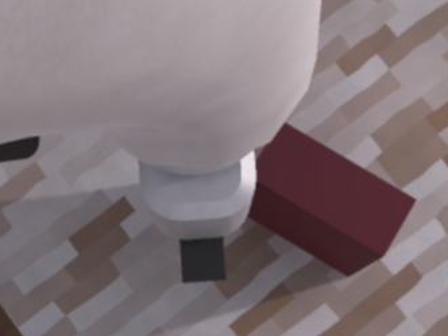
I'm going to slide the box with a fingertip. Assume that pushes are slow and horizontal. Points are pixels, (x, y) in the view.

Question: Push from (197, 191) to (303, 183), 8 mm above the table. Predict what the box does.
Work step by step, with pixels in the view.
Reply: In the view, it goes mostly right.
The center of mass is at (318, 206). Projected to the push's height, it's at (308, 219).
The push's line passes above the center of mass.
Pushing right, above the center of mass, turns it clockwise.
Answer: It slides, and turns clockwise by about 20° (seen from above).
